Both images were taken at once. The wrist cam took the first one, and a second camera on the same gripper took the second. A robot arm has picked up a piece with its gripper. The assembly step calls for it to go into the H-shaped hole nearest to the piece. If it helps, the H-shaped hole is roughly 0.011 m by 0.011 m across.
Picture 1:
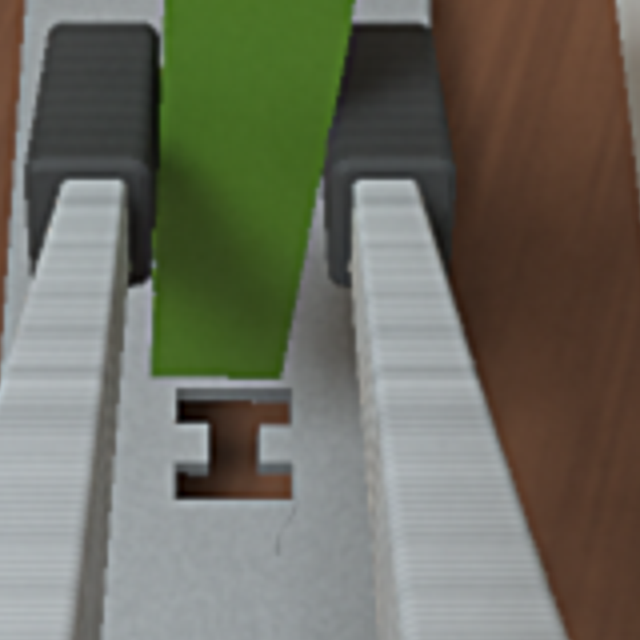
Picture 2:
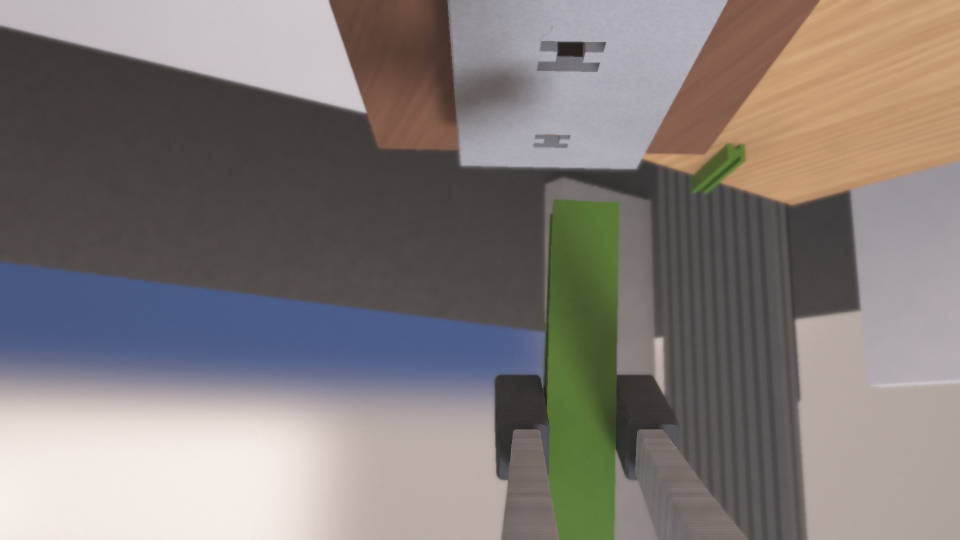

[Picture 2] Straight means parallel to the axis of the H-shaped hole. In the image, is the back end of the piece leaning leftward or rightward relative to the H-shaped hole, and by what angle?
Leftward, 2°
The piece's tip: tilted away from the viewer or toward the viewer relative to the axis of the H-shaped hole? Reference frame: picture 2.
Away
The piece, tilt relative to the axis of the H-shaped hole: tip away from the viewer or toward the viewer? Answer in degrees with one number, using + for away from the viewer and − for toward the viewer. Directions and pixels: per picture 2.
2
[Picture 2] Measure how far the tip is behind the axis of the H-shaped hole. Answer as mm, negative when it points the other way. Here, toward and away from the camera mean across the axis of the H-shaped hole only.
-0.4
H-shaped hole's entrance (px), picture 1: (233, 443)
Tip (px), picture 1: (216, 318)
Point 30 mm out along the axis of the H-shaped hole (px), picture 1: (240, 302)
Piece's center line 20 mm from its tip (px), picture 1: (228, 205)
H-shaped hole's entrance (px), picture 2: (570, 57)
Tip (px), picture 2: (582, 211)
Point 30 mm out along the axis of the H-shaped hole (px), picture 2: (571, 221)
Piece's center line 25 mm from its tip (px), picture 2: (578, 360)
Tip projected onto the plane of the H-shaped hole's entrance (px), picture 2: (581, 55)
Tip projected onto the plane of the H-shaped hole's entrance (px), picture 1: (213, 449)
